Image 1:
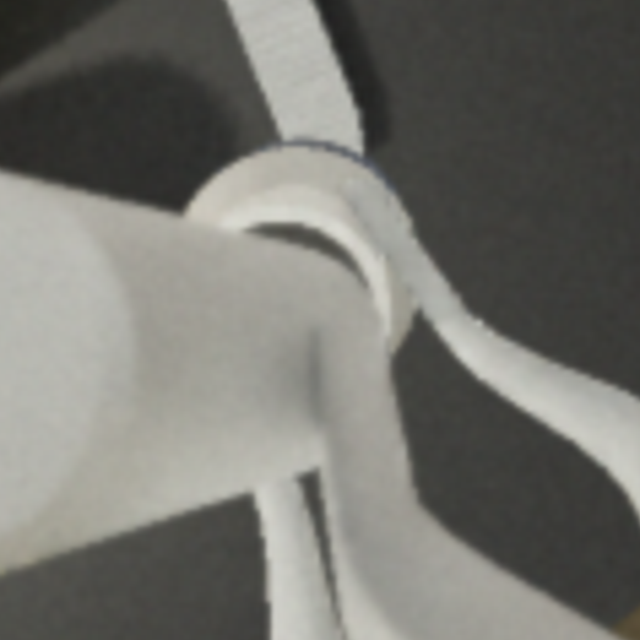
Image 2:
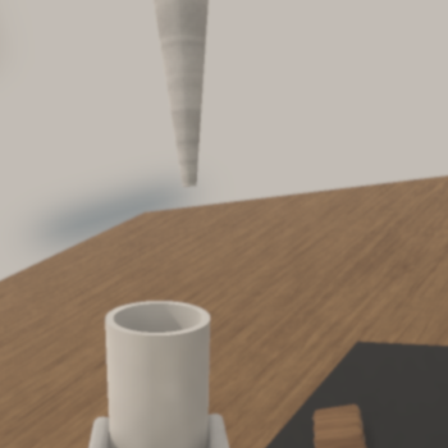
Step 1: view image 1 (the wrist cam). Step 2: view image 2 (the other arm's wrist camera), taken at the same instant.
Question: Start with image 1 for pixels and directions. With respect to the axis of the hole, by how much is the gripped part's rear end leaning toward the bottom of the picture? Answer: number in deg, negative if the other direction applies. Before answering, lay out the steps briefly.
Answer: Tip at (363, 355)
50 mm back along its center line: (260, 359)
If it were straight, that would be at (365, 441)
The difference has a component of 80.9 px toward the top of the picture
At about 16.79 px/mm, that's 80.9 / 16.79 = 4.8 mm
Its rear end leans asin(4.8 / 50) = 6° that way, so its tip points toward the bottom of the picture
Final answer: -6
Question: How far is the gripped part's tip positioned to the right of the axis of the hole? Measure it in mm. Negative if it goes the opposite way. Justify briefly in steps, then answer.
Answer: Tip at (363, 355), hole at (280, 316)
Gap along the axis ≈ 25.4 mm
Pushed straight in, it lands at (363, 326)
Its miss has a component of 83.3 px to the right
Scale that way ≈ 11.16 px/mm
Offset = 83.3 / 11.16 = 7.5 mm
Final answer: 7.5
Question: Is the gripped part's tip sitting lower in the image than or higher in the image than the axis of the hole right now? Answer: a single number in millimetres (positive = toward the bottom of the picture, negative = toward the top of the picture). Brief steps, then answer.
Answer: Tip at (363, 355), hole at (280, 316)
Gap along the axis ≈ 25.4 mm
Pushed straight in, it lands at (363, 326)
Its miss has a component of 10.1 px toward the bottom of the picture
Scale that way ≈ 11.29 px/mm
Offset = 10.1 / 11.29 = 0.9 mm
Final answer: 0.9
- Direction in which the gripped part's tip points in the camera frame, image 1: [0.10, 0.19, 0.98]
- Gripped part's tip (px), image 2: (189, 186)
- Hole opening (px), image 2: (158, 317)
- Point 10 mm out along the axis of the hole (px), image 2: (157, 266)
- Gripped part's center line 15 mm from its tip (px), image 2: (185, 94)
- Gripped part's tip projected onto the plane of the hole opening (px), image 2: (188, 325)
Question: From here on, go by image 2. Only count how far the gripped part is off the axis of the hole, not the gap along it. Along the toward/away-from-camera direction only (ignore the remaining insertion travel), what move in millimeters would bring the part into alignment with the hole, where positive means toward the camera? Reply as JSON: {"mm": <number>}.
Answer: {"mm": -4.9}
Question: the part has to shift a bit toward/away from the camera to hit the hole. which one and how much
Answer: away, 4.9 mm
